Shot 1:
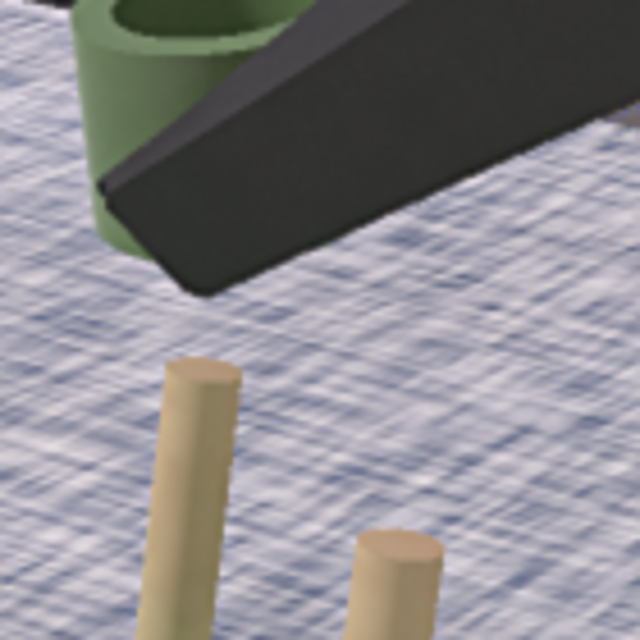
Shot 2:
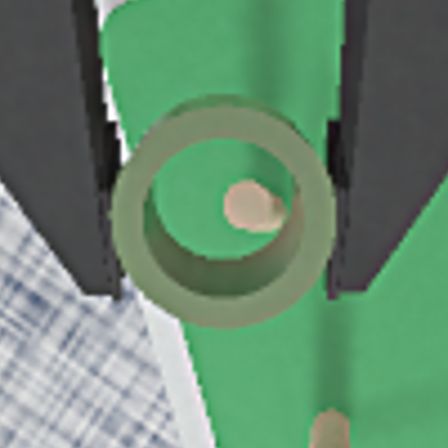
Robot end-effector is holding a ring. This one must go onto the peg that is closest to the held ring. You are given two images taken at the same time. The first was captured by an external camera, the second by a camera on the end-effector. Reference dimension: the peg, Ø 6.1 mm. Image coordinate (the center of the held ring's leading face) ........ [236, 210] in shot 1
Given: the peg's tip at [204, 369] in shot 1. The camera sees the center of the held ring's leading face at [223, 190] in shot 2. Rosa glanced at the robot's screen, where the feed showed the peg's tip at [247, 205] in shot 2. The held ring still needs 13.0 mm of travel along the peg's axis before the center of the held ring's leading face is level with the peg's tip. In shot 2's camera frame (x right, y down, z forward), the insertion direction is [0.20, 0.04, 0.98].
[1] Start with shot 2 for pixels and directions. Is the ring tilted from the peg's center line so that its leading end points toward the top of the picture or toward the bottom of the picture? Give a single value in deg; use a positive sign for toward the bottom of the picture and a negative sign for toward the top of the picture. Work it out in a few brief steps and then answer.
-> Leading end at [223, 190]
10 mm back along its center line: [223, 205]
If it were straight, that would be at [213, 186]
The difference has a component of 19.4 px toward the bottom of the picture
At about 9.43 px/mm, that's 19.4 / 9.43 = 2.1 mm
Its tail end leans asin(2.1 / 10) = 12° that way, so its leading end points toward the top of the picture
So: -12

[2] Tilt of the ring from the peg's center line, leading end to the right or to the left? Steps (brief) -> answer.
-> Leading end at [223, 190]
10 mm back along its center line: [223, 205]
If it were straight, that would be at [213, 186]
The difference has a component of 10.0 px to the right
At about 9.37 px/mm, that's 10.0 / 9.37 = 1.1 mm
Its tail end leans asin(1.1 / 10) = 6° that way, so its leading end points to the left
So: left

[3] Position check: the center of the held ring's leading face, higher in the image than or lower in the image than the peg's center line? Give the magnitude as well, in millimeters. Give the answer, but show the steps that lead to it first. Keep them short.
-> Leading end at [223, 190], peg at [247, 205]
Gap along the axis ≈ 13.0 mm
Pushed straight on, it lands at [234, 195]
Its miss has a component of 9.8 px toward the top of the picture
Scale that way ≈ 7.85 px/mm
Offset = 9.8 / 7.85 = 1.2 mm
So: 1.2 mm higher

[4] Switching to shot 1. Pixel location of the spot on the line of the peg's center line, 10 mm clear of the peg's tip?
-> [217, 251]

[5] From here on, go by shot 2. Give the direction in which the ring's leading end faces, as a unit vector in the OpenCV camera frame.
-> [0.09, -0.17, 0.98]

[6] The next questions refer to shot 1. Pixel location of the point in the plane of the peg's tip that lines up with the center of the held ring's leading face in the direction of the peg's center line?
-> [218, 364]

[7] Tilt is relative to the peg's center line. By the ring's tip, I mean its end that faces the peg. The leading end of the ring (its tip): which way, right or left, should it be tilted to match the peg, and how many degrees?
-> Left, 11°
